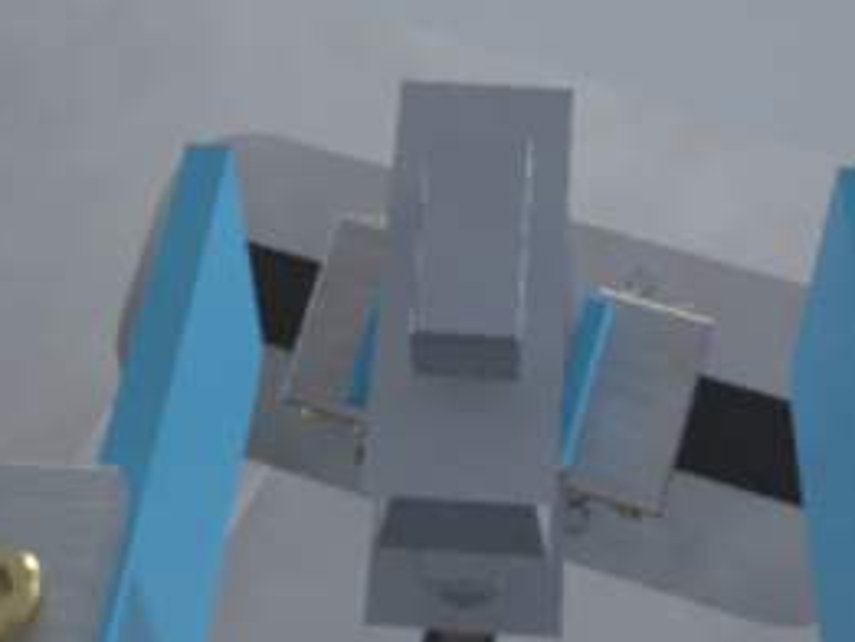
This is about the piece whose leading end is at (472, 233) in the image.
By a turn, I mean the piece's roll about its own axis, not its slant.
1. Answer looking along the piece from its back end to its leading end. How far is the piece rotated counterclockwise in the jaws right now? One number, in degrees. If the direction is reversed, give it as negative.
-14
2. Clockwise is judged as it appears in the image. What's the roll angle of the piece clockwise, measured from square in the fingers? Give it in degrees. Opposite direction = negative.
-14
